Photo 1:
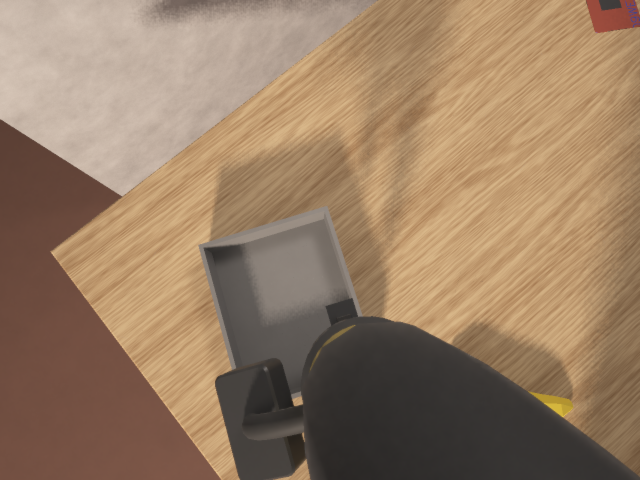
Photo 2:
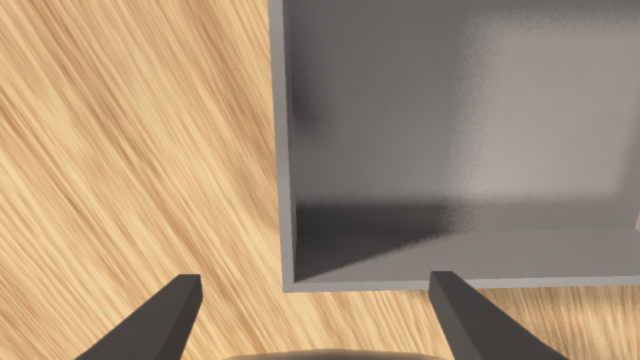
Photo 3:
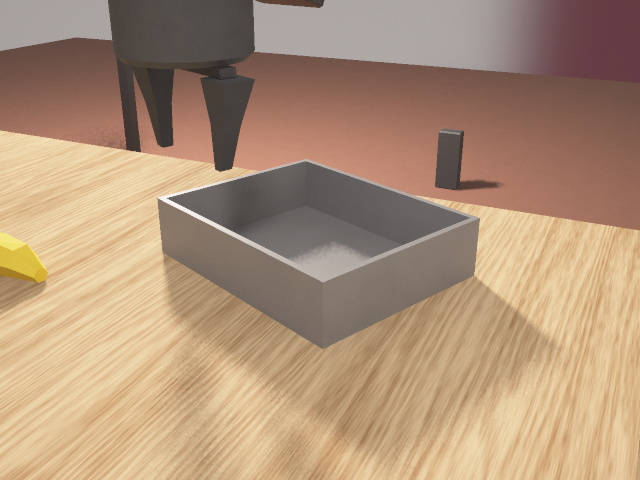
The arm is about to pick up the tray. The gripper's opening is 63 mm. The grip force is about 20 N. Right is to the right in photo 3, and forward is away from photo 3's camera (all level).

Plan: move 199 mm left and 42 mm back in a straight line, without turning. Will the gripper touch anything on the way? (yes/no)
no
